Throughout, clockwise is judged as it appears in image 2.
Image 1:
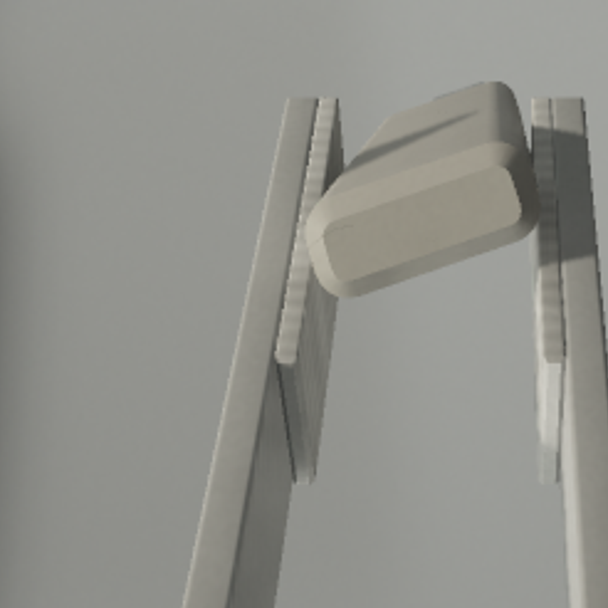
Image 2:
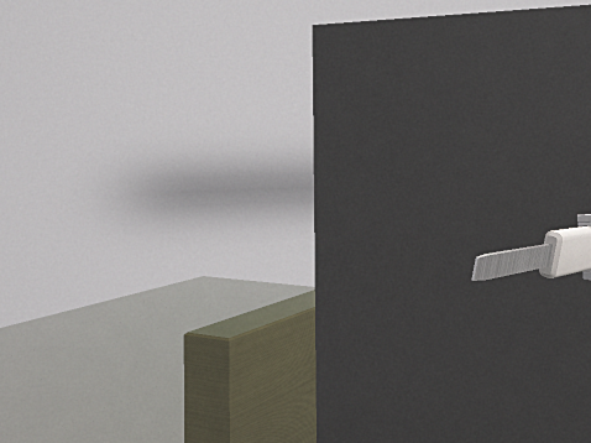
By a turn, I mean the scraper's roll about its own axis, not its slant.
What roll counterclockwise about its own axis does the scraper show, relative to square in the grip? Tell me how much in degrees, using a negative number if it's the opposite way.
-18
